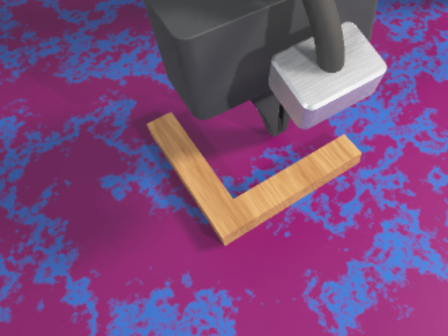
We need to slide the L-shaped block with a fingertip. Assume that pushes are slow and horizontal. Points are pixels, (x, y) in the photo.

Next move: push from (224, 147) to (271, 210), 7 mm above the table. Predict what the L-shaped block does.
It slides along with almost no turn.
